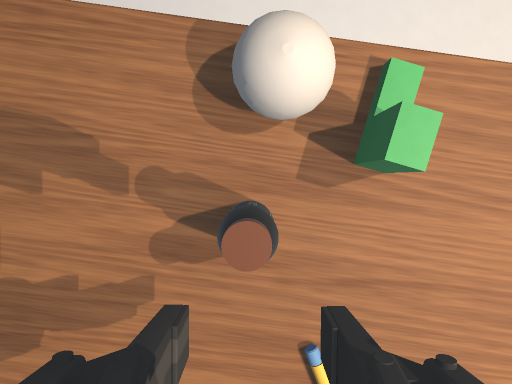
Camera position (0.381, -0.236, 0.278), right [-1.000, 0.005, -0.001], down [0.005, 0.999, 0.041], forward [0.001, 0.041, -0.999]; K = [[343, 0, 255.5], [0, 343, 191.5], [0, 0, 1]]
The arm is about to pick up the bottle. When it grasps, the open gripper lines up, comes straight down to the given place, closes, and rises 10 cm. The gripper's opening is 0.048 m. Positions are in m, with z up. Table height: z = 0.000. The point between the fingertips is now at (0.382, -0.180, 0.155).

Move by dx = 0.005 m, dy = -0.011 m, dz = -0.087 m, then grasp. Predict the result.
It's held firmly, and lifts cleanly.
